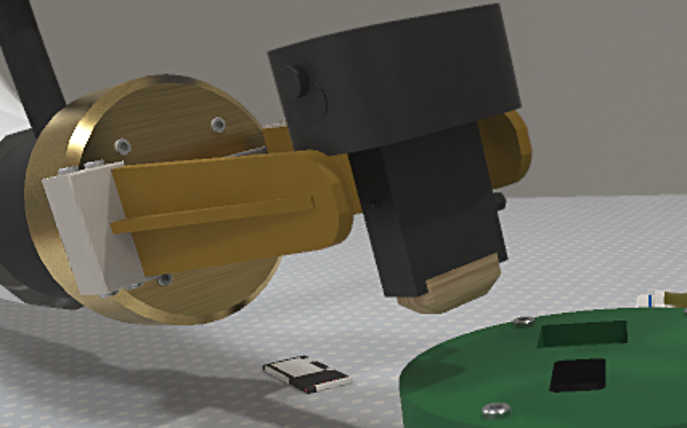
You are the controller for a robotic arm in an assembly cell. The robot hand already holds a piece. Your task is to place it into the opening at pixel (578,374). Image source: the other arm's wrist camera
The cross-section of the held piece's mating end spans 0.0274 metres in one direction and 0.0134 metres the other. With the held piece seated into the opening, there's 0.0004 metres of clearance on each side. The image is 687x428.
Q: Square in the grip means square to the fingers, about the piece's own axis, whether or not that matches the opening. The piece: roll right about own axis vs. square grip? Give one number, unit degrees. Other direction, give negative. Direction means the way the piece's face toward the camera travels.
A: 0

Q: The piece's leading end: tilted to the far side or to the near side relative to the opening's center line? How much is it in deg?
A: near side, 1 deg

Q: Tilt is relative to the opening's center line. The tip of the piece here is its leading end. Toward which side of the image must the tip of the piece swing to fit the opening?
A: Left

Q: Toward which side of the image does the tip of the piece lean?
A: Right

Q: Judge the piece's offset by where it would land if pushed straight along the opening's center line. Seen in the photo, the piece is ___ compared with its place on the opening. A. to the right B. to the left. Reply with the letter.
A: B

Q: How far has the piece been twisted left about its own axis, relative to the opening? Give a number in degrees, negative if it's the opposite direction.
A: 38

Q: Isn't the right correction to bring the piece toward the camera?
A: Yes

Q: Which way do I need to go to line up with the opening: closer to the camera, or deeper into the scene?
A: Closer to the camera.
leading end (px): [454, 303]
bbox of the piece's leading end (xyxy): [418, 293, 489, 314]
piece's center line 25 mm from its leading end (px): [431, 209]
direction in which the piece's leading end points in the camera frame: [0.21, 0.94, 0.28]
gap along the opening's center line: 21.0 mm
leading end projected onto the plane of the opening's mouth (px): [462, 380]
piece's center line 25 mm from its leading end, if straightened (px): [444, 207]
